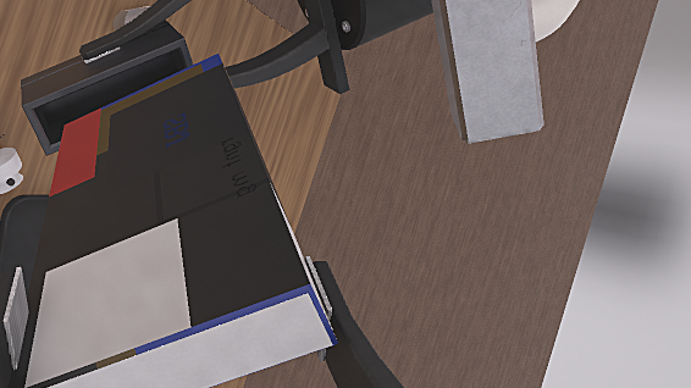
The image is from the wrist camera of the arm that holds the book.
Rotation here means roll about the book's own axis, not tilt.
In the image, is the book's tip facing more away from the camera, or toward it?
away
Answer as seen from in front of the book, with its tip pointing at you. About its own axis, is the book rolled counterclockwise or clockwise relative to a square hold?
clockwise
